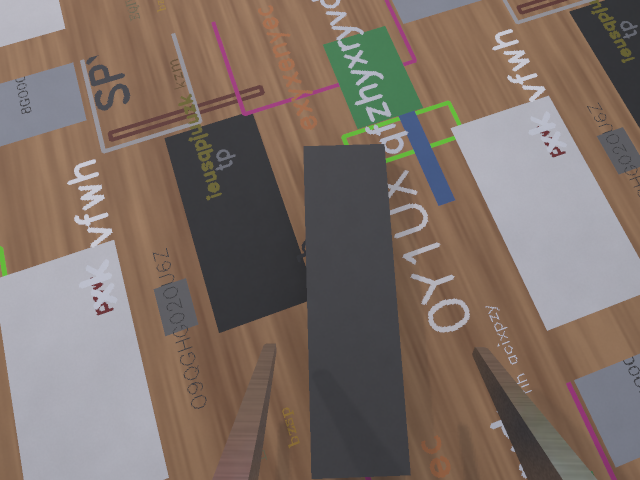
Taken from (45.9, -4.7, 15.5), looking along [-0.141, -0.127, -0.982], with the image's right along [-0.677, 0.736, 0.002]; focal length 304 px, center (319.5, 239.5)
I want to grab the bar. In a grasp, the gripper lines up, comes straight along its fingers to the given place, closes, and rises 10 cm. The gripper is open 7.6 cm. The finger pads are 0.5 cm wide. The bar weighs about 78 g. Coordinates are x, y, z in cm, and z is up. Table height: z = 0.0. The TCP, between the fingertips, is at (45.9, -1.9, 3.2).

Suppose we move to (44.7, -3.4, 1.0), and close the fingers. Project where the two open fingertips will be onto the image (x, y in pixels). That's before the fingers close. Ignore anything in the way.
(276, 296) and (438, 299)

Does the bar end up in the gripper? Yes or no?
Yes
